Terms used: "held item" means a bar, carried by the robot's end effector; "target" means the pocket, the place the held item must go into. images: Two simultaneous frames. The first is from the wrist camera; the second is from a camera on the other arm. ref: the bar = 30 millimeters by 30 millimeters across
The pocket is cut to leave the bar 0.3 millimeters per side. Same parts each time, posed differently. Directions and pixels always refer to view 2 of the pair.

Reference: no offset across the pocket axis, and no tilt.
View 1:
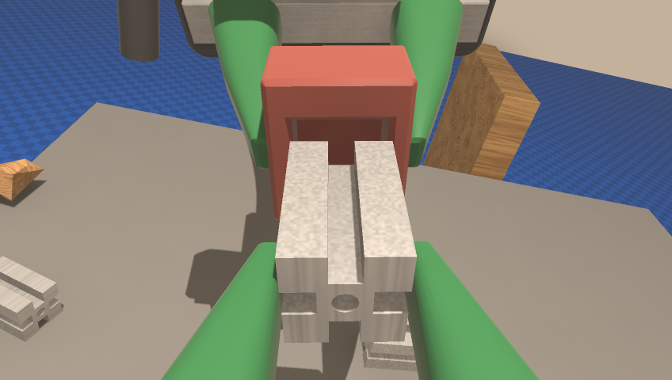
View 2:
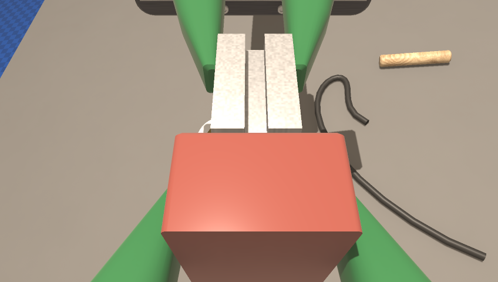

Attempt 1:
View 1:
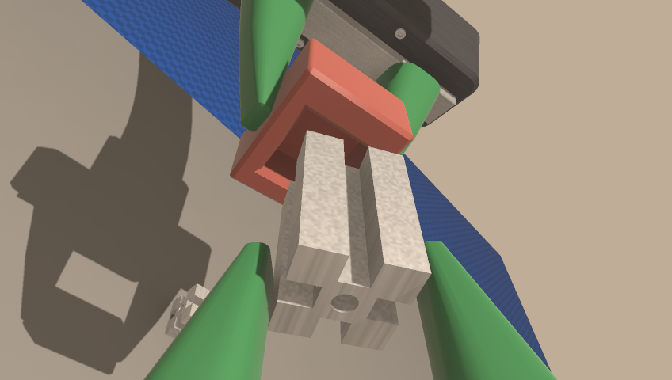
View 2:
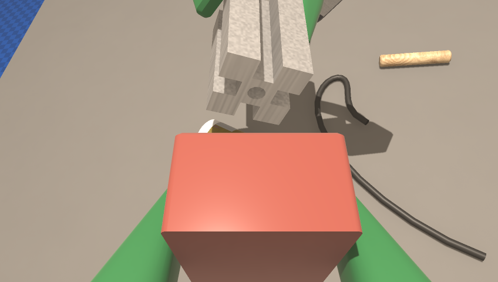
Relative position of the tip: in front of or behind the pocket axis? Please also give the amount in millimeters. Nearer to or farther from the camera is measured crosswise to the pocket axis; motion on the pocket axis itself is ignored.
13.4 mm in front

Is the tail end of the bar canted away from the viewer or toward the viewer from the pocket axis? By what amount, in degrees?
0.0 deg

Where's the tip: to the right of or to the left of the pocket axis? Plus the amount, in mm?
0.6 mm right

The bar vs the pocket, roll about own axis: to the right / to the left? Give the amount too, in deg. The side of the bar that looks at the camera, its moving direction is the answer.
18.7 deg right

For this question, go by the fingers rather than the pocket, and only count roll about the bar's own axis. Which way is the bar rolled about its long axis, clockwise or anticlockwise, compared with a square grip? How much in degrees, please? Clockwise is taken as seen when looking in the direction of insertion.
17.6 deg clockwise

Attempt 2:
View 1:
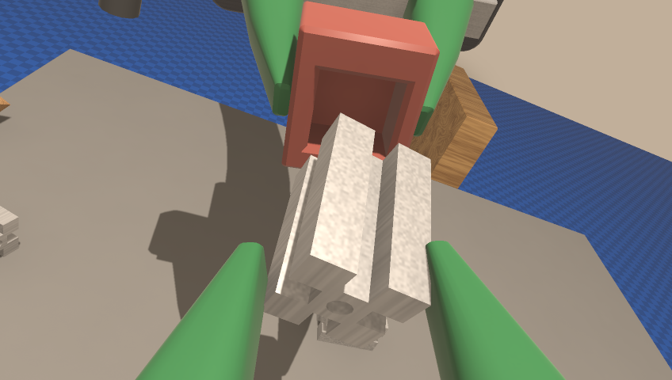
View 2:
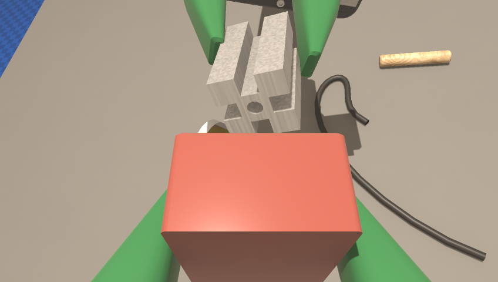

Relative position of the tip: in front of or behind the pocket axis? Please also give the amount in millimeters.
0.2 mm in front

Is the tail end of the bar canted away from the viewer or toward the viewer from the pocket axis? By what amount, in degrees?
11.3 deg away

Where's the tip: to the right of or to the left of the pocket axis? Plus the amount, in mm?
0.0 mm

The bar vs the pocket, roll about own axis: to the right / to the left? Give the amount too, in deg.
18.5 deg left

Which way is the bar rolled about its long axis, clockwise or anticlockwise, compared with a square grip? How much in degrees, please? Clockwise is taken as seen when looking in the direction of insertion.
27.9 deg clockwise

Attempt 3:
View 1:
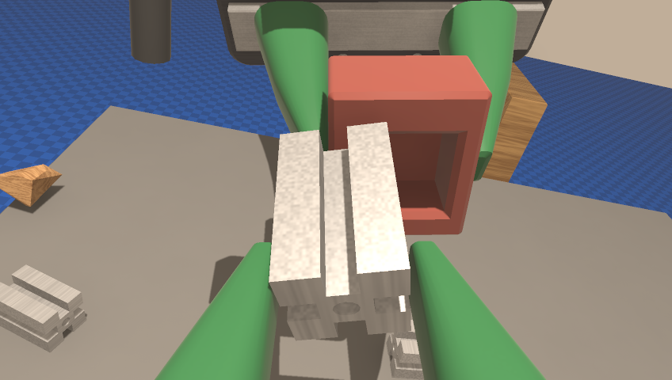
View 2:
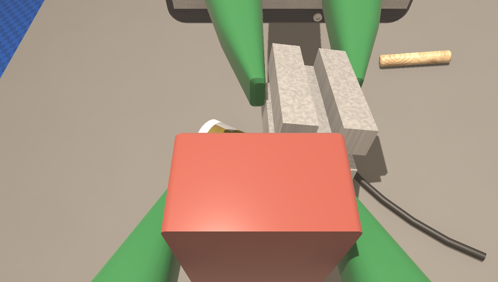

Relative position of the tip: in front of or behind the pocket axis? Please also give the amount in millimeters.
4.6 mm in front

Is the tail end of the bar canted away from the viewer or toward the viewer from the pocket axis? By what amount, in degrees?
10.8 deg away

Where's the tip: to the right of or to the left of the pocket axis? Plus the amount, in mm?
21.4 mm right

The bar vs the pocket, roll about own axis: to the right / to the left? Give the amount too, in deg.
7.5 deg right

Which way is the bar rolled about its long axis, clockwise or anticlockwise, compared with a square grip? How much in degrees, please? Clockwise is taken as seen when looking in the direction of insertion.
7.4 deg anticlockwise
